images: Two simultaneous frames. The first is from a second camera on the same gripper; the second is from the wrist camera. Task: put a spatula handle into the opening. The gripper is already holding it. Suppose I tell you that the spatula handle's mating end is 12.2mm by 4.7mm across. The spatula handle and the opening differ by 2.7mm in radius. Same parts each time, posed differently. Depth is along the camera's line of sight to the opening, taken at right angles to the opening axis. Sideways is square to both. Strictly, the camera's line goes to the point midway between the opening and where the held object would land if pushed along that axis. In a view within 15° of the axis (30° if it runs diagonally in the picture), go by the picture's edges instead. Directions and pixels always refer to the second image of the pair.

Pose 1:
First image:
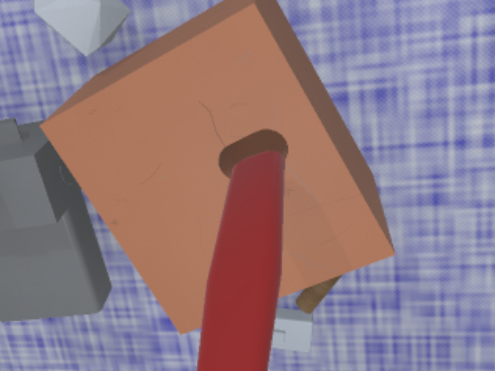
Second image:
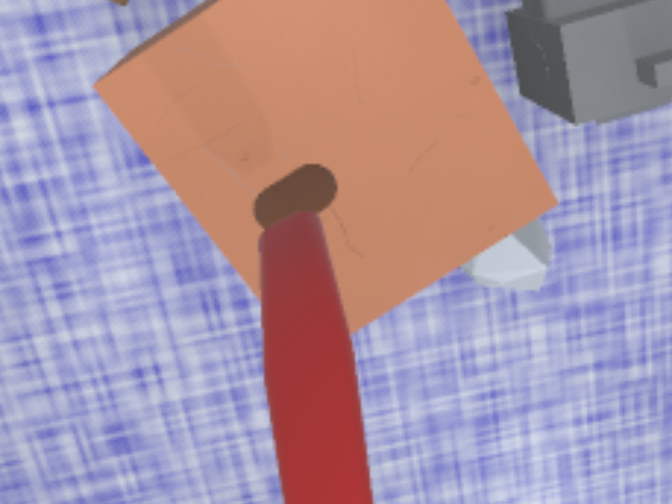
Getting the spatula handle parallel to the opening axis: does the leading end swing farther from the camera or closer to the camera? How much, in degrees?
farther, 1°
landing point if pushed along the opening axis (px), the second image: (286, 210)
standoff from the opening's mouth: 7.3 mm

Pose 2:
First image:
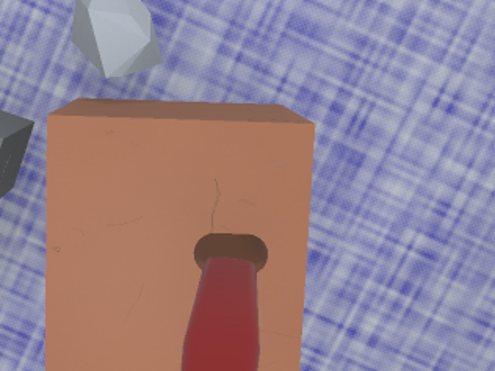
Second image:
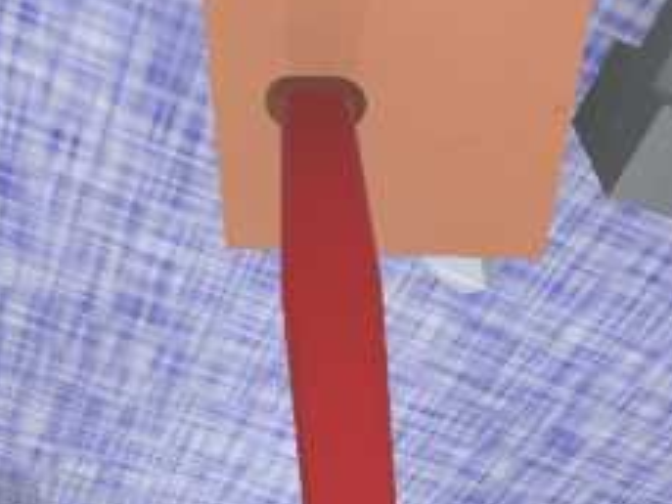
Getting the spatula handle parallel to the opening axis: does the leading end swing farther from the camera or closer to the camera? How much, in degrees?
farther, 3°
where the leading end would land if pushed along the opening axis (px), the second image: (315, 91)
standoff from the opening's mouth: 0.6 mm

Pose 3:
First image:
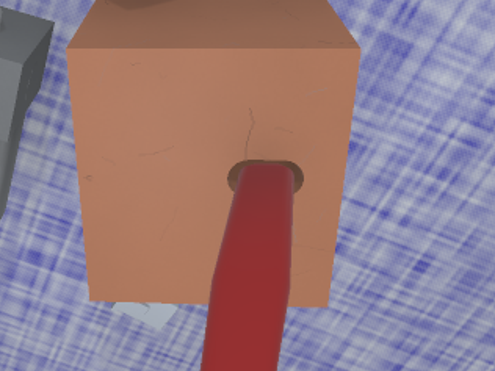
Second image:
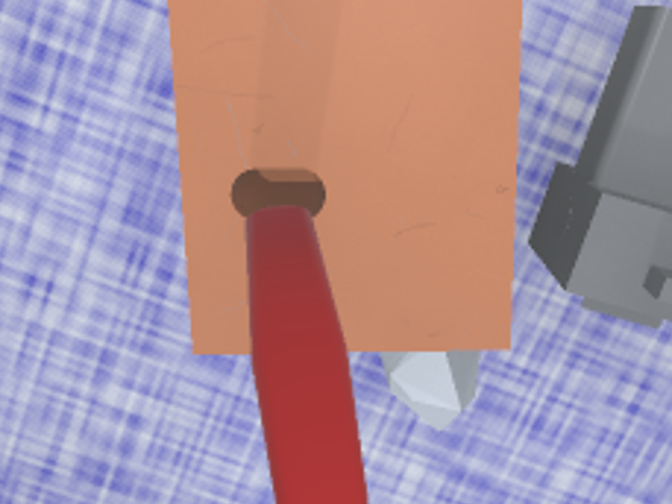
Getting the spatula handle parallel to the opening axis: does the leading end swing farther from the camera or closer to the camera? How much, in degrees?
farther, 4°
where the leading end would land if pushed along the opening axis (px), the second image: (278, 211)
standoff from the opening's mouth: 1.0 mm

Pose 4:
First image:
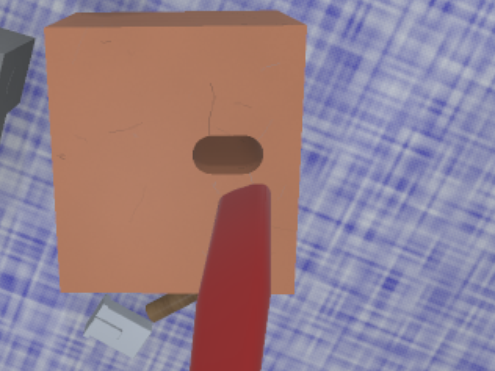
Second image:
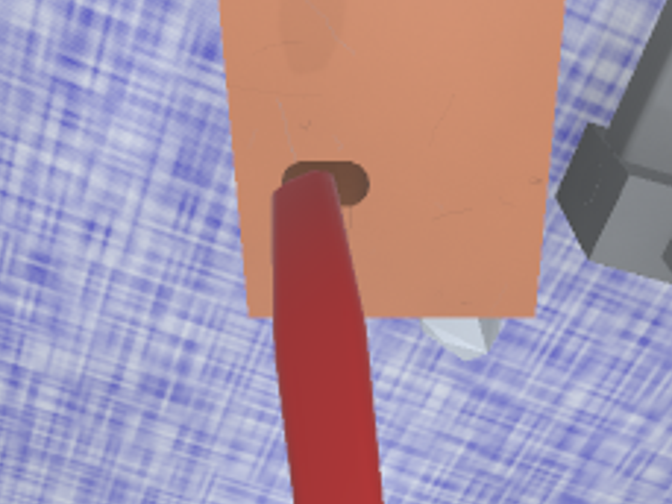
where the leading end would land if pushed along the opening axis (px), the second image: (307, 159)
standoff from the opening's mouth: 11.5 mm

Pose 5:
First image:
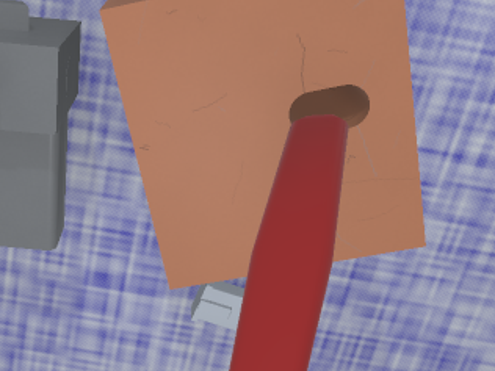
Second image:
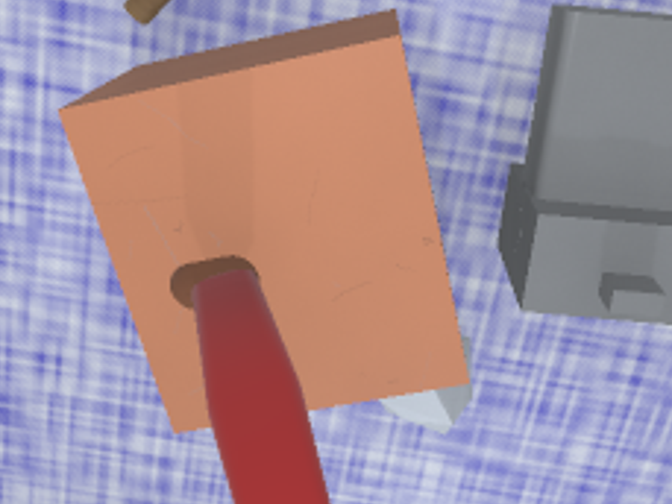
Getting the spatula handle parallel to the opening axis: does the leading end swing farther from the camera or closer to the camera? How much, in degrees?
closer, 14°
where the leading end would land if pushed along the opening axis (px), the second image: (225, 275)
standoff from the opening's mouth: 2.2 mm
